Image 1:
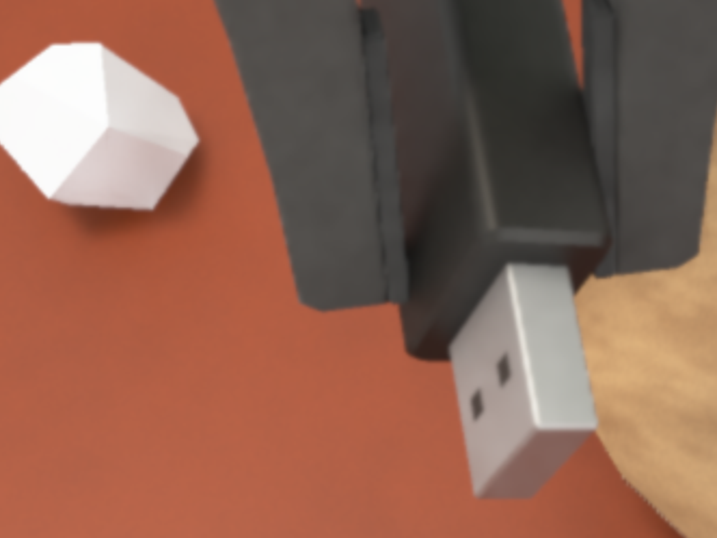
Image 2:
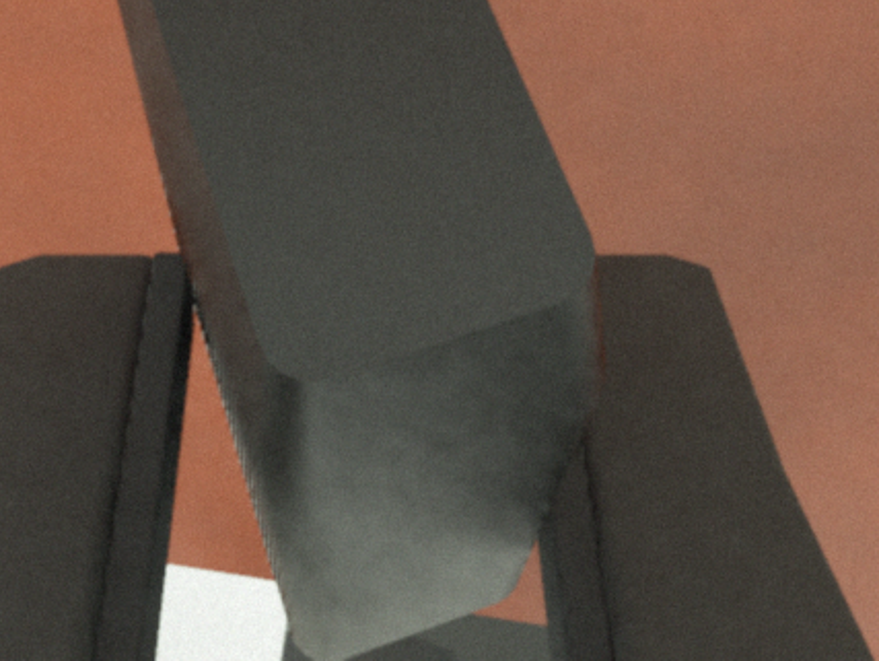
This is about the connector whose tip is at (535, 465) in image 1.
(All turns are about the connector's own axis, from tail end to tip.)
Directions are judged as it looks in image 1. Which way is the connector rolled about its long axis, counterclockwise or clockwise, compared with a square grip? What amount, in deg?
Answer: clockwise, 19°
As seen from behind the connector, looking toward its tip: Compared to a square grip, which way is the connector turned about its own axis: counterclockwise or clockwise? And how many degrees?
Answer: counterclockwise, 19°
